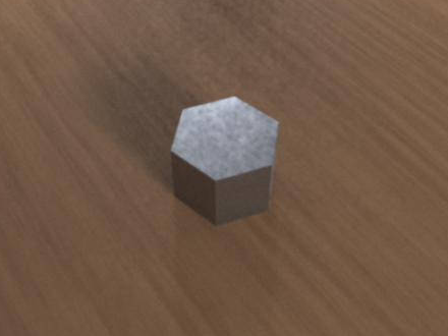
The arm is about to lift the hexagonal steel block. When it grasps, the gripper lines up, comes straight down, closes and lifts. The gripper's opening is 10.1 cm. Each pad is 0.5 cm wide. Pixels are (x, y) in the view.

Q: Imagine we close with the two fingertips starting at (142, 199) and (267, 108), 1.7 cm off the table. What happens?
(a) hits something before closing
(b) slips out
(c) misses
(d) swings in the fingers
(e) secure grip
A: e
